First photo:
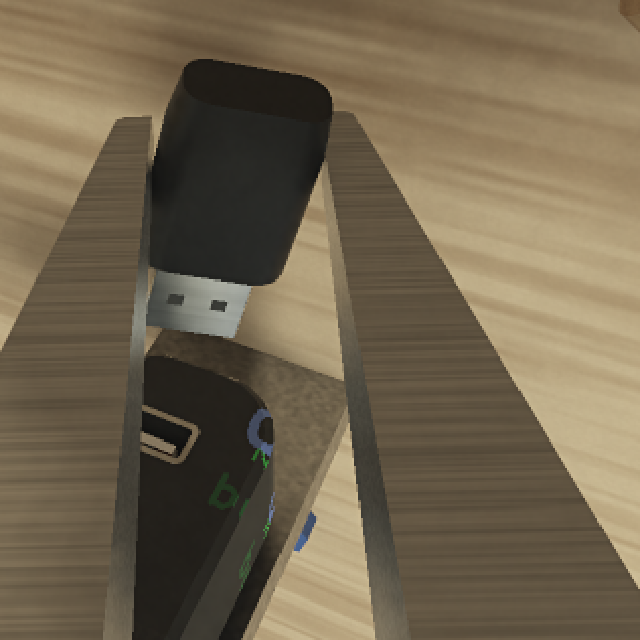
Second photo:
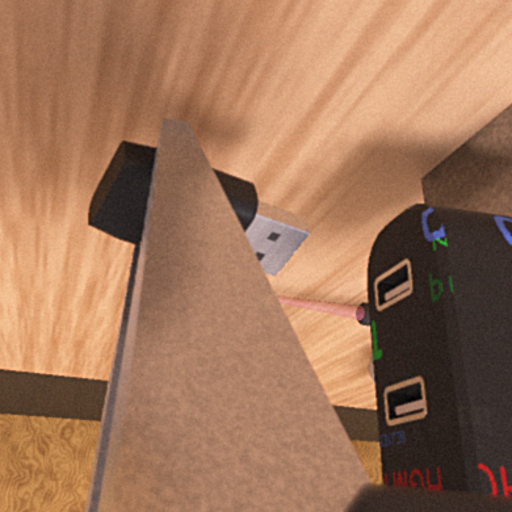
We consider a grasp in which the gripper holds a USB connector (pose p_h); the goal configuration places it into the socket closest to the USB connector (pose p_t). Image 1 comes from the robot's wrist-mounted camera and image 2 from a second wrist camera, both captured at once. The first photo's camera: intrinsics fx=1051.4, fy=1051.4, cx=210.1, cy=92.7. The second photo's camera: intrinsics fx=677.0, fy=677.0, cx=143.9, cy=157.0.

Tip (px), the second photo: (291, 247)
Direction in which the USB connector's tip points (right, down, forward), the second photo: [0.91, 0.33, 0.25]
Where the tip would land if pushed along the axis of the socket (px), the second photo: (407, 263)
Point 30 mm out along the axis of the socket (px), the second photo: (242, 265)

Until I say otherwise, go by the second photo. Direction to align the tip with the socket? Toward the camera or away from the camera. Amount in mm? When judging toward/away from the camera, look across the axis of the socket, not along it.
Away, 5.0 mm
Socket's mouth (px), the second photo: (392, 285)
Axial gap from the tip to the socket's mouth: 22.8 mm
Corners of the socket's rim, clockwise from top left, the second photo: (376, 282), (407, 263), (410, 288), (378, 307)
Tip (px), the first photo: (187, 319)
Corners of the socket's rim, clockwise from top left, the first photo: (116, 400), (194, 430), (177, 459), (98, 427)
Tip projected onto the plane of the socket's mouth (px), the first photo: (194, 431)

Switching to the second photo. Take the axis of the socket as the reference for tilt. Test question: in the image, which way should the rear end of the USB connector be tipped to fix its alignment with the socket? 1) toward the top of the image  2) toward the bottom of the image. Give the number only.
2

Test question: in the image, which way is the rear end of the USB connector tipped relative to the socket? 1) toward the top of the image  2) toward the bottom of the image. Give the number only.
1

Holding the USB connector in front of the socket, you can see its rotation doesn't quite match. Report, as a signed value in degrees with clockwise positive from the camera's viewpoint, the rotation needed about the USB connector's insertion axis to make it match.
+26.0 degrees

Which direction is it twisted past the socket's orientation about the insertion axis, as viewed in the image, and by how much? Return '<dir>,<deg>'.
counterclockwise,26.0

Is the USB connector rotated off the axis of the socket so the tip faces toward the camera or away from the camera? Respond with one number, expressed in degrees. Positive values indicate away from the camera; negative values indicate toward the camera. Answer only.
10.2

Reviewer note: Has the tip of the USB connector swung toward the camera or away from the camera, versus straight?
The tip has swung 10.2° away from the camera.
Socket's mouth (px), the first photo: (146, 429)
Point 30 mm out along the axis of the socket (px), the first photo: (130, 276)
